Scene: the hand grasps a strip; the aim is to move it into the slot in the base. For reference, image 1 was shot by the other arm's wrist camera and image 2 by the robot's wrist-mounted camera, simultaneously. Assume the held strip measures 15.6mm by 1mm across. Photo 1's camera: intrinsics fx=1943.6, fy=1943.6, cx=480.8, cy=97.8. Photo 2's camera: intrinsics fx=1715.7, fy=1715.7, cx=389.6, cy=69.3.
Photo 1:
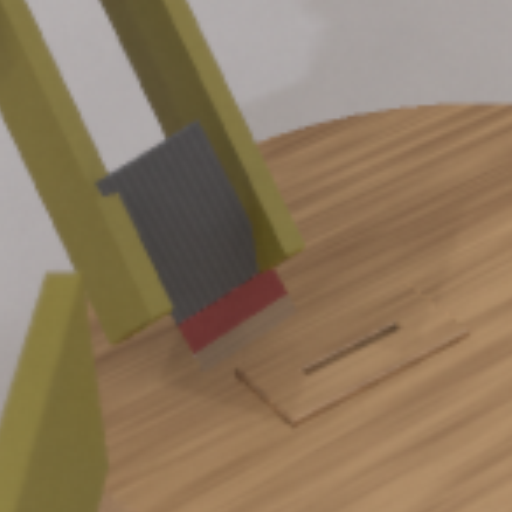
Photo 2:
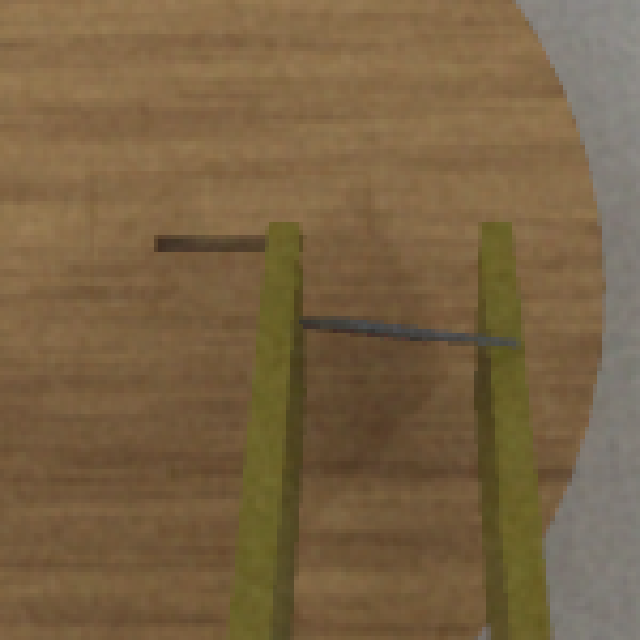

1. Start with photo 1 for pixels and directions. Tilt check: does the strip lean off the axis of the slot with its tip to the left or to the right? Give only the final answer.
Right
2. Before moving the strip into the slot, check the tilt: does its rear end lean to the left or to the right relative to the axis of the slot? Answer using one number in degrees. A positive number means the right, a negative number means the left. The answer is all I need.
-13
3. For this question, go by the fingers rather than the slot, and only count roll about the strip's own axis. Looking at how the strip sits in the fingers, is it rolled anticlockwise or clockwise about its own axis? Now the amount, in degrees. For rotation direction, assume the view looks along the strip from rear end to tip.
7 degrees clockwise
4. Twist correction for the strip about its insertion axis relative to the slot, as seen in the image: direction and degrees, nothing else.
counterclockwise 7°
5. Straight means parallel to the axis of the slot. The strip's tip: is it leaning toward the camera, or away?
away
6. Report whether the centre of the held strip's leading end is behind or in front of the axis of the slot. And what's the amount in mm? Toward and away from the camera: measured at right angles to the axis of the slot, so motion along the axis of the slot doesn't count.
2.9 mm behind
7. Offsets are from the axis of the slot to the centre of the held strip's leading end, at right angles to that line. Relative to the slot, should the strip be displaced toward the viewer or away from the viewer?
Toward the viewer
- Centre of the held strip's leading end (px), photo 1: x=249, y=340
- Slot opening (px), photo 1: x=352, y=347
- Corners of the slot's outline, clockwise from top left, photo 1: x=301, y=369, x=395, y=321, x=401, y=326, x=307, y=374
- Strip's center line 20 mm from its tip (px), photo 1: x=197, y=244
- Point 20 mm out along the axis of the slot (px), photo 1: x=335, y=232
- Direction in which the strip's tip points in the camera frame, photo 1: [0.28, 0.73, 0.62]
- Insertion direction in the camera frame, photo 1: [0.08, 0.86, 0.50]
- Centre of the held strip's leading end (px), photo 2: x=332, y=327
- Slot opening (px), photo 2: x=229, y=243
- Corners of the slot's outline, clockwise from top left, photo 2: x=155, y=236, x=303, y=236, x=303, y=251, x=155, y=251
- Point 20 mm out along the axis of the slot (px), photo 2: x=210, y=239
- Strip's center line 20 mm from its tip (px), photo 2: x=381, y=330
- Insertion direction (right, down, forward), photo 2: [0.00, 0.12, 0.99]
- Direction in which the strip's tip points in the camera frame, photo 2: [-0.26, 0.13, 0.96]
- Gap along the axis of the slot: 2.2 mm
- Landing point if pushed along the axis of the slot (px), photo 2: x=333, y=326
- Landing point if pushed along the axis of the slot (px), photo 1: x=252, y=352
